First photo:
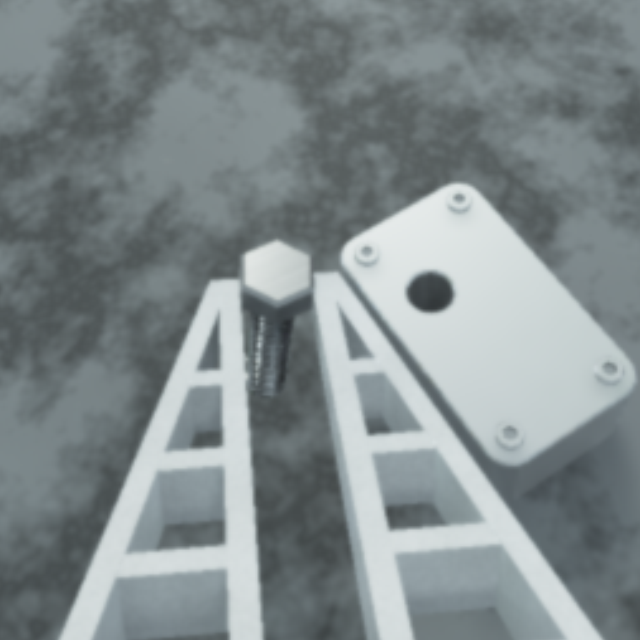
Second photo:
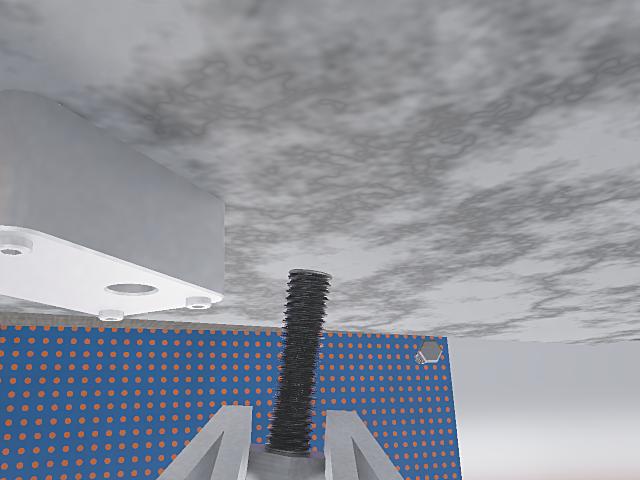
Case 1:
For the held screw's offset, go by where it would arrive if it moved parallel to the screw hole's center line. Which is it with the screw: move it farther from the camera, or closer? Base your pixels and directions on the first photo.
Move it farther from the camera, 18.5 mm.

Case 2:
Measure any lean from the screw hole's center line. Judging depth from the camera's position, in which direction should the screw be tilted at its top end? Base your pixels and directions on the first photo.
Toward the camera's position

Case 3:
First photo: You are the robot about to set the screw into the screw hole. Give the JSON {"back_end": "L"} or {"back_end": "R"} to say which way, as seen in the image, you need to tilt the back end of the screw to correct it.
{"back_end": "L"}

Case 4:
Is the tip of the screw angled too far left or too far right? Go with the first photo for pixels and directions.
Too far left

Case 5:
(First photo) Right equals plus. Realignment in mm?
34.1 mm
